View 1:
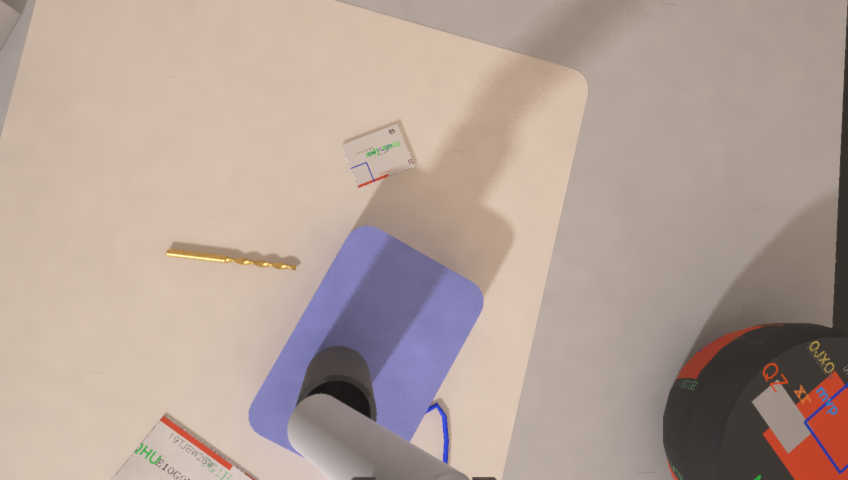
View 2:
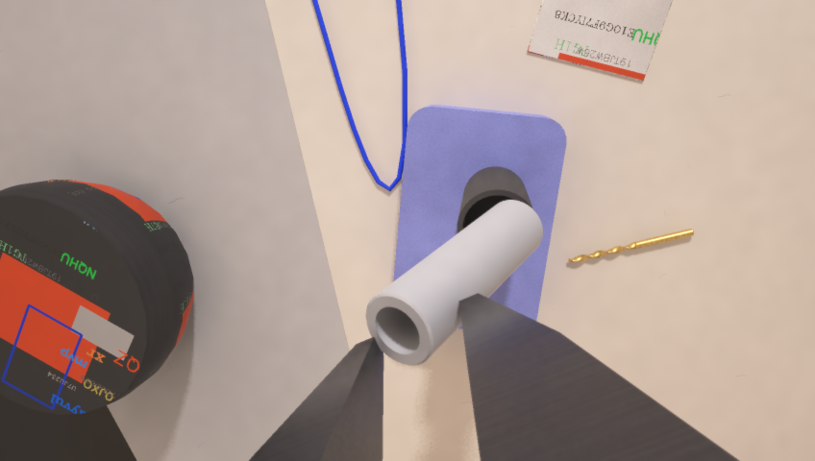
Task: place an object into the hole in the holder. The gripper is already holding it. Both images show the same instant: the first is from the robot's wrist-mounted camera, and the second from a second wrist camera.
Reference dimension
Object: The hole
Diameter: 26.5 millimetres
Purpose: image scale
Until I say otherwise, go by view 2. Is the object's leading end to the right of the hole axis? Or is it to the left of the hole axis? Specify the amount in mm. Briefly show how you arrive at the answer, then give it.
Tip at (514, 227), hole at (496, 228)
Gap along the axis ≈ 8.6 mm
Pushed straight in, it lands at (513, 222)
Its miss has a component of 16.2 px to the right
Scale that way ≈ 2.64 px/mm
Offset = 16.2 / 2.64 = 6.1 mm
So: right, 6.1 mm

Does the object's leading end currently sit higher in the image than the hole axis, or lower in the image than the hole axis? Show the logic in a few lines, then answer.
Tip at (514, 227), hole at (496, 228)
Gap along the axis ≈ 8.6 mm
Pushed straight in, it lands at (513, 222)
Its miss has a component of 7.2 px toward the top of the picture
Scale that way ≈ 2.52 px/mm
Offset = 7.2 / 2.52 = 2.9 mm
So: higher

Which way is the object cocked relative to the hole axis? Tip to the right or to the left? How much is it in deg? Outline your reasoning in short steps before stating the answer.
Tip at (514, 227)
50 mm back along its center line: (446, 287)
If it were straight, that would be at (523, 273)
The difference has a component of 76.3 px to the left
At about 3.48 px/mm, that's 76.3 / 3.48 = 21.9 mm
Its tail end leans asin(21.9 / 50) = 26° that way, so its tip points to the right
So: right, 26°

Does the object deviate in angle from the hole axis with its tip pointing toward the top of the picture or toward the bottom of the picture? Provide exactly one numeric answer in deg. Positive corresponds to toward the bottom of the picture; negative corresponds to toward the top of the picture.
-9
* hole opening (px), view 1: (335, 415)
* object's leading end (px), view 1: (316, 424)
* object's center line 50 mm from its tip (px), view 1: (389, 476)
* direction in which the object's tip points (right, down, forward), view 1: [-0.58, -0.04, 0.81]
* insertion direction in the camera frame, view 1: [-0.14, 0.00, 0.99]
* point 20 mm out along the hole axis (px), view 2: (498, 243)
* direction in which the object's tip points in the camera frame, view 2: [0.56, -0.36, 0.75]
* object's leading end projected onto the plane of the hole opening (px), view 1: (317, 416)
